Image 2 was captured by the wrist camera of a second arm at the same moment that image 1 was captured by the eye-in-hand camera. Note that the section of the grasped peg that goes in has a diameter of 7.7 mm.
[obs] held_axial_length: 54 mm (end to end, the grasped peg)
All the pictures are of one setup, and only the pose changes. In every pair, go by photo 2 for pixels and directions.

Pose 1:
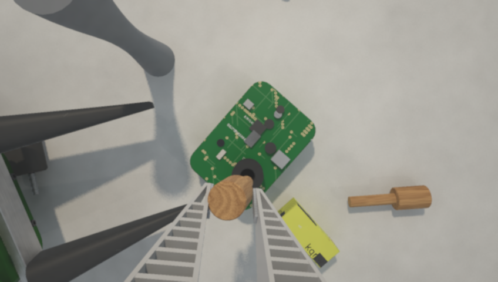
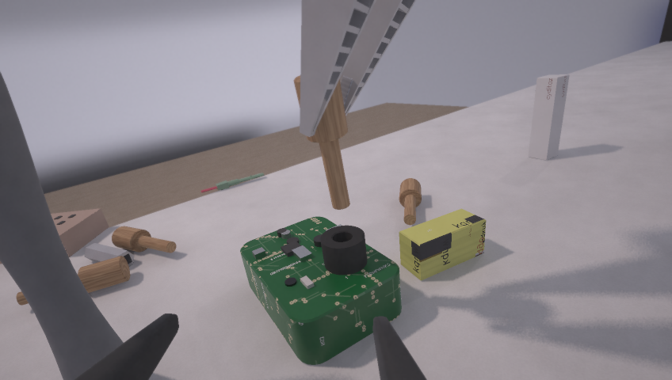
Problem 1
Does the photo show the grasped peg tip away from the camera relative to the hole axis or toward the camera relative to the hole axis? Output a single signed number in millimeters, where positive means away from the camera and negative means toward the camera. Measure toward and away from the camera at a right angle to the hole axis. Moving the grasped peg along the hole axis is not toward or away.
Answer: -0.7
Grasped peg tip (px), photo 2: (341, 204)
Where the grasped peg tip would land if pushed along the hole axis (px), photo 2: (345, 236)
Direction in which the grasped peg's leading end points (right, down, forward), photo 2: [0.18, 0.85, 0.49]
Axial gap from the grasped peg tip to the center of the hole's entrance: 15.9 mm

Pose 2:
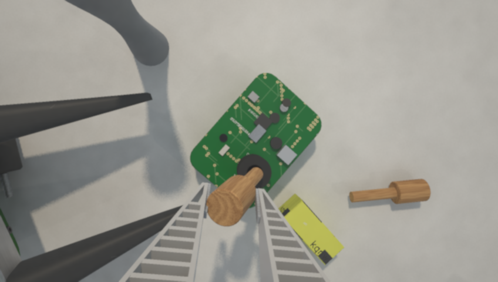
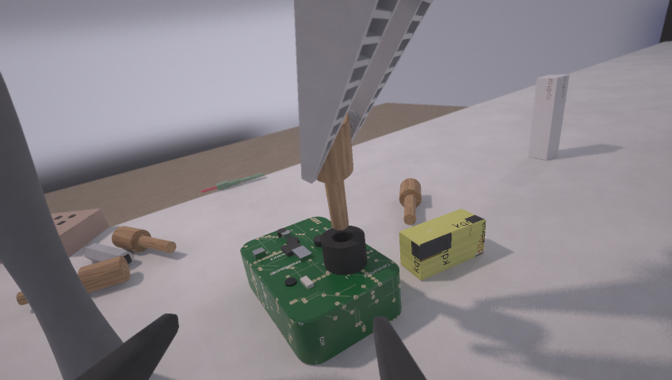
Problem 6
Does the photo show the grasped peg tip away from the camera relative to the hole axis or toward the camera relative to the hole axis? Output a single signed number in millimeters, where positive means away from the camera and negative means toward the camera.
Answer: 0.4
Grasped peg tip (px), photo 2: (340, 223)
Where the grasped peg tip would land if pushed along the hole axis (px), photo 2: (341, 235)
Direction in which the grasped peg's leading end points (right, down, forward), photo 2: [0.11, 0.69, 0.71]
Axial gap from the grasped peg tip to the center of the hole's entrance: 6.3 mm
